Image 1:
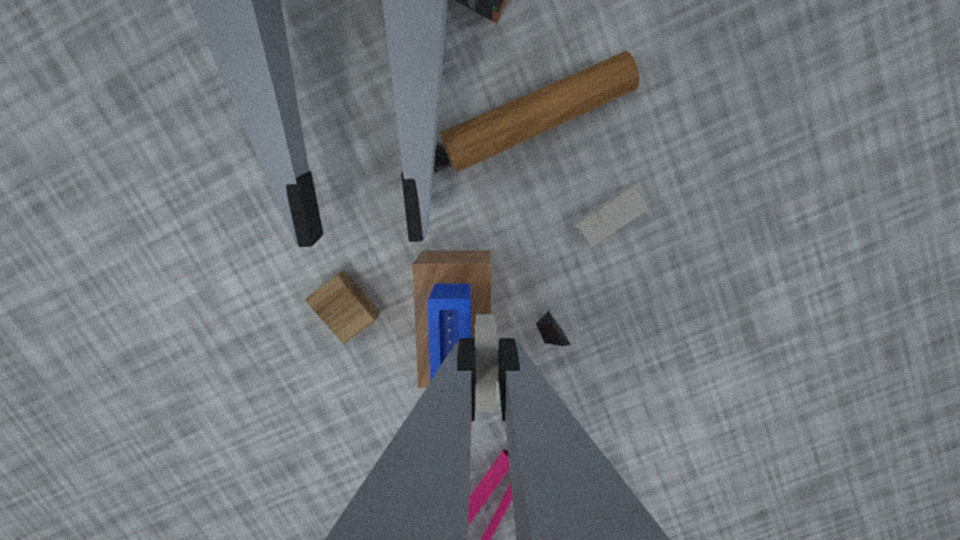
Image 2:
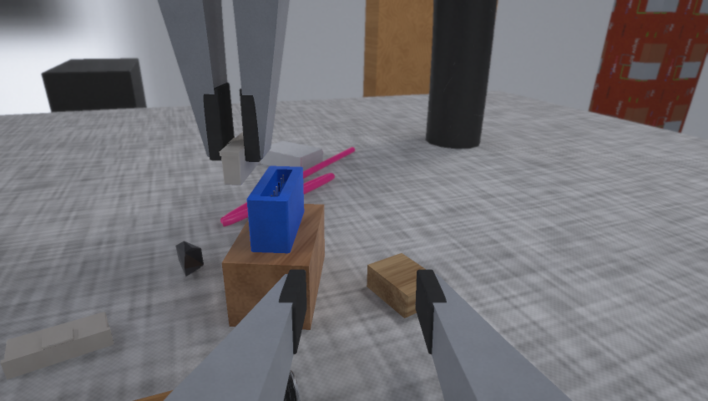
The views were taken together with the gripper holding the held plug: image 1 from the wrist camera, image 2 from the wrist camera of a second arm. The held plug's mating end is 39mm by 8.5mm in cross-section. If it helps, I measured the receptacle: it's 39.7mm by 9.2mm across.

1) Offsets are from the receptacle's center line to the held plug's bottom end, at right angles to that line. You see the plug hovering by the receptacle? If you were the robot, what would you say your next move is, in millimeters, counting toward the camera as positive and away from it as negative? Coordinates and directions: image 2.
+4.5 mm
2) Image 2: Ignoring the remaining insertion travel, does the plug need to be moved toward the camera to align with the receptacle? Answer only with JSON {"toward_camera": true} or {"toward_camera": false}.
{"toward_camera": true}
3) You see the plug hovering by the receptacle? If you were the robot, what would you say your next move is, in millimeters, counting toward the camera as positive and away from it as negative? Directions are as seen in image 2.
+4.5 mm
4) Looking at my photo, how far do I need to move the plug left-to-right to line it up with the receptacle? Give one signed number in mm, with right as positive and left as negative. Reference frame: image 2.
+16.4 mm
